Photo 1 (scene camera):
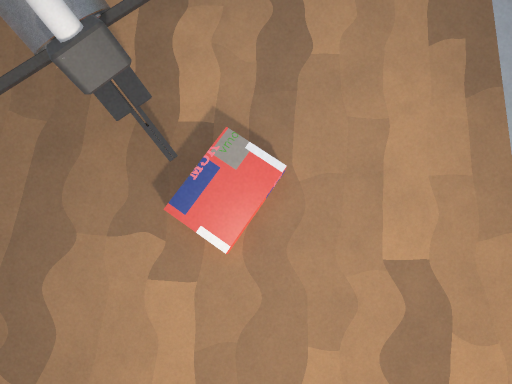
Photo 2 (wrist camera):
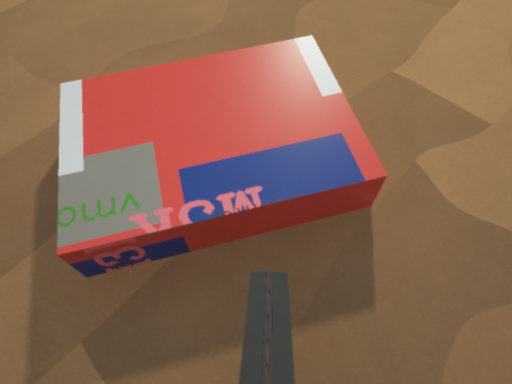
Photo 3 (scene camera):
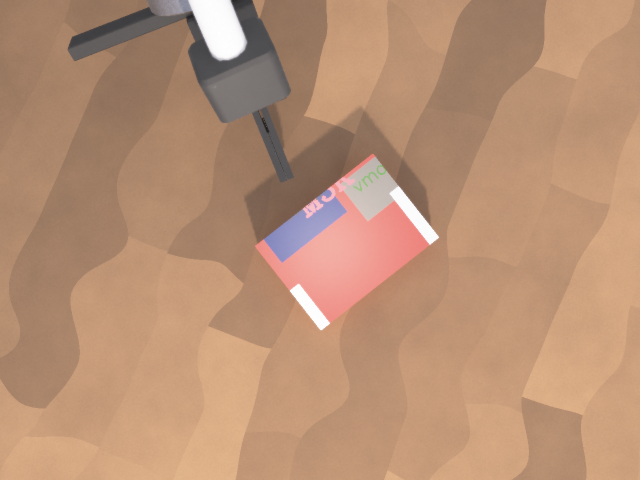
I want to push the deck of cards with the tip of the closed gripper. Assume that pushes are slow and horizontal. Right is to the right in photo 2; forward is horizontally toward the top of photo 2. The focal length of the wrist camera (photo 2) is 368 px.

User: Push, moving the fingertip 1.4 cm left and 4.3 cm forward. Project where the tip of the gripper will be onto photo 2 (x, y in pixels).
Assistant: (218, 152)

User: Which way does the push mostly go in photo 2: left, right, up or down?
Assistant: up

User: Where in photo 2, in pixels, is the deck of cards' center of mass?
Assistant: (211, 143)

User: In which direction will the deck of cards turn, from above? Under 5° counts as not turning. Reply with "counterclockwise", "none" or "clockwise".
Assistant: none

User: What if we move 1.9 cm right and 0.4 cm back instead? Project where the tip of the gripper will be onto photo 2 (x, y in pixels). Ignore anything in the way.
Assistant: (354, 321)

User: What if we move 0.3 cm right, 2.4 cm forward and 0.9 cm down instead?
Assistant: (276, 225)
